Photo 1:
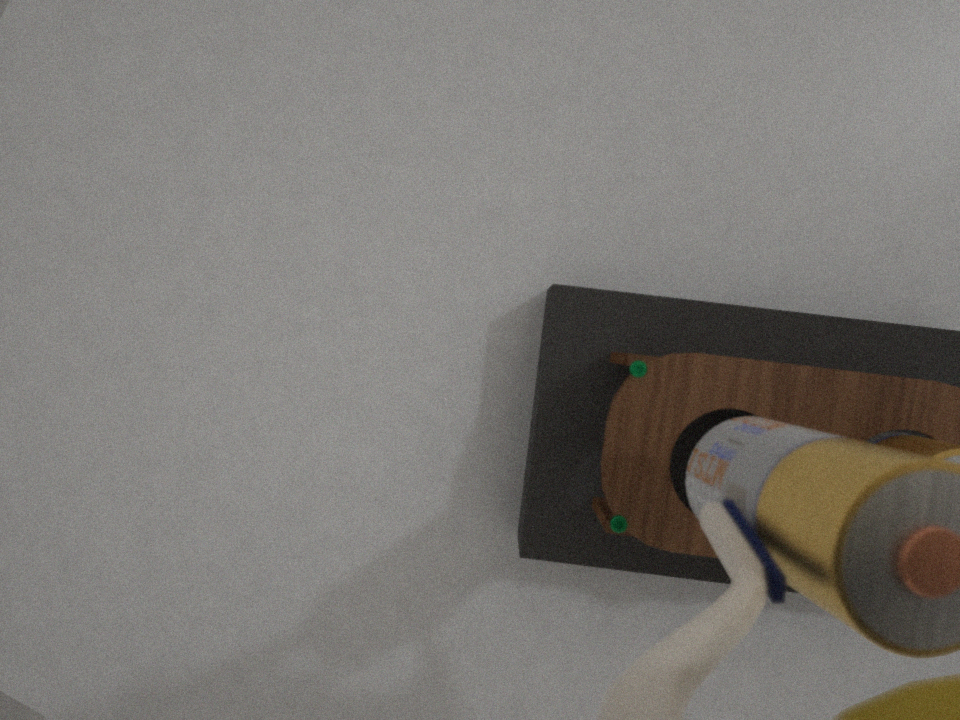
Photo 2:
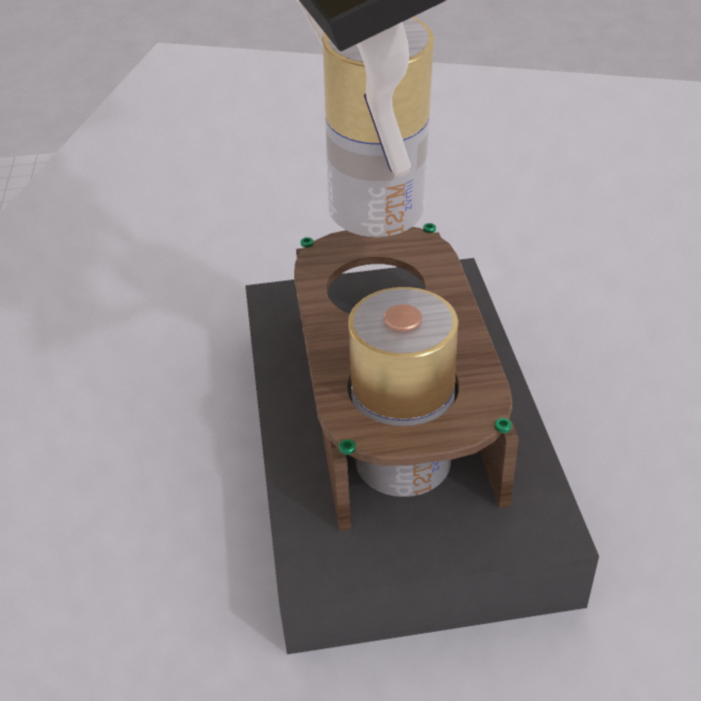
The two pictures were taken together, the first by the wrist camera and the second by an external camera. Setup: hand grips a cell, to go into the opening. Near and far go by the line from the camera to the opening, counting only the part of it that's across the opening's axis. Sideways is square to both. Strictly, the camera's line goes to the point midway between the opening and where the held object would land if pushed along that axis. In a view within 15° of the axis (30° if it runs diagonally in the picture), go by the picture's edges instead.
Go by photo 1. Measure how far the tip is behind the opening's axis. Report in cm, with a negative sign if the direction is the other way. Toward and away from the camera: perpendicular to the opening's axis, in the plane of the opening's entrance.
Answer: -0.5
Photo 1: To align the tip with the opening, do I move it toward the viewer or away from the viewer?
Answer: away
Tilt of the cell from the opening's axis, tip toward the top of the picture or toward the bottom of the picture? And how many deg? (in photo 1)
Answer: down, 3°
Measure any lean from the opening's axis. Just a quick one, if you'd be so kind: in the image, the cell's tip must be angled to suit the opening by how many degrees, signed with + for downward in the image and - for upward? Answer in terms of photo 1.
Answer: -3°
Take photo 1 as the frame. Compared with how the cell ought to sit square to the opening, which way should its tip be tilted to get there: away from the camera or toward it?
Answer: Away from the camera
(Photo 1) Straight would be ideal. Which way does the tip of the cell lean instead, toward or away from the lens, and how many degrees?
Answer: Toward the lens, 5°
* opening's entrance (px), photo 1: (728, 466)
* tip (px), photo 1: (746, 479)
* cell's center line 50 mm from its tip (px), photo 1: (929, 560)
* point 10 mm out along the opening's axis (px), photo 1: (744, 475)
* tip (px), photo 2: (376, 206)
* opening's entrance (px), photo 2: (375, 286)
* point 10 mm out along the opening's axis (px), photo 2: (375, 257)
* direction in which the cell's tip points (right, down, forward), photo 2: [0.01, 0.68, 0.74]
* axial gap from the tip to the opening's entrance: 2.3 cm
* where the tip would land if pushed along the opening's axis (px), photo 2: (377, 275)
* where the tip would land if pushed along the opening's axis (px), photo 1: (709, 458)
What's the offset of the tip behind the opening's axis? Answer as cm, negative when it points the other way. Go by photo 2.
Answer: 0.5
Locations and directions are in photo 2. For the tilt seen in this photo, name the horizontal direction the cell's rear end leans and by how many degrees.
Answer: Right, 2°
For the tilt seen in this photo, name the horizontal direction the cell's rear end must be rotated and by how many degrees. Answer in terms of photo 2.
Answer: Left, 2°
